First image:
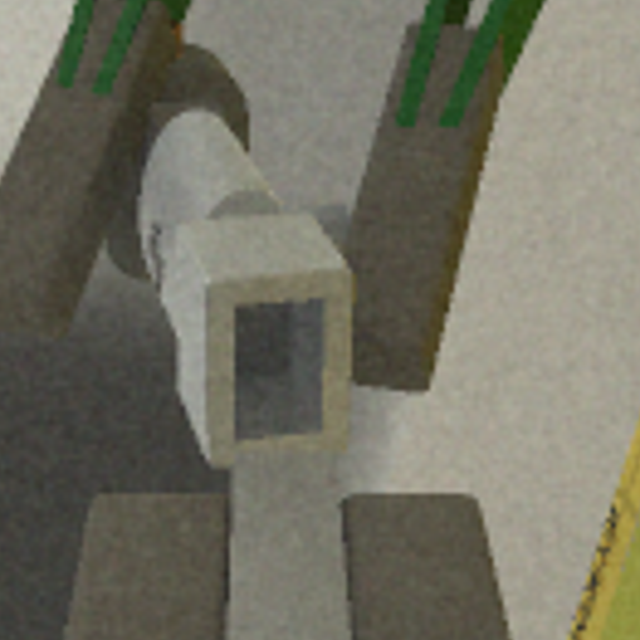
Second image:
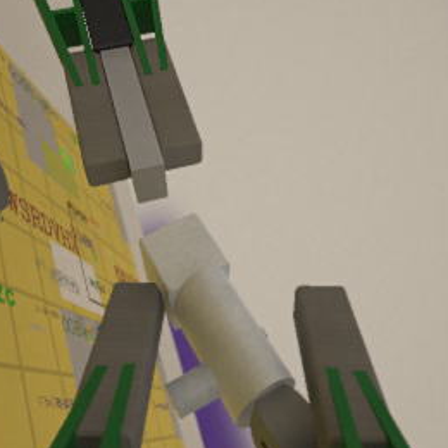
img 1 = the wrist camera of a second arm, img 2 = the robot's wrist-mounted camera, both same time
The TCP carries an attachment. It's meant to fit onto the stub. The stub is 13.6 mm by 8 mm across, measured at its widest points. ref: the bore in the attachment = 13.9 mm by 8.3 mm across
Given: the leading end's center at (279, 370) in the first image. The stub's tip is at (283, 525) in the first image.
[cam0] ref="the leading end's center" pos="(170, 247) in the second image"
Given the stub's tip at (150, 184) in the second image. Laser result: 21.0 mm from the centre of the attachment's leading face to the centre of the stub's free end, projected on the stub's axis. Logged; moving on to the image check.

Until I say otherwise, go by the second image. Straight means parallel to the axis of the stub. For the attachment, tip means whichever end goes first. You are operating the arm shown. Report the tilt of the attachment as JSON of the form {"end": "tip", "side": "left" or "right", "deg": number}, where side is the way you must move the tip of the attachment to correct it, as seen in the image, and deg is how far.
{"end": "tip", "side": "right", "deg": 13.5}
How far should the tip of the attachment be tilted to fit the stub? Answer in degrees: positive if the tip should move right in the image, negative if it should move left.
+13.5°
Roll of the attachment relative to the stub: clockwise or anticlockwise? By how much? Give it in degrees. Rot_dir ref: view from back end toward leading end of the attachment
0.0°
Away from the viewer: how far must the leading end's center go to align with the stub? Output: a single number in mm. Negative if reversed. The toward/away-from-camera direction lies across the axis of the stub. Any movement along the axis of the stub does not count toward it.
3.2
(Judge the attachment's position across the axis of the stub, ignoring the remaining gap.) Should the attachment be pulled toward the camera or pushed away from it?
pushed
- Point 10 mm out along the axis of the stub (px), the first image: (282, 461)
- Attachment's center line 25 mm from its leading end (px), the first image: (222, 264)
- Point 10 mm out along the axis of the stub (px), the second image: (159, 216)
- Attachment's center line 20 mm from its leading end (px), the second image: (214, 320)
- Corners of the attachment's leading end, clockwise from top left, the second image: (137, 238), (196, 210), (198, 256), (146, 281)
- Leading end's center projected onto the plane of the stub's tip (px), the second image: (150, 176)
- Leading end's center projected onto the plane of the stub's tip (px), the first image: (282, 491)
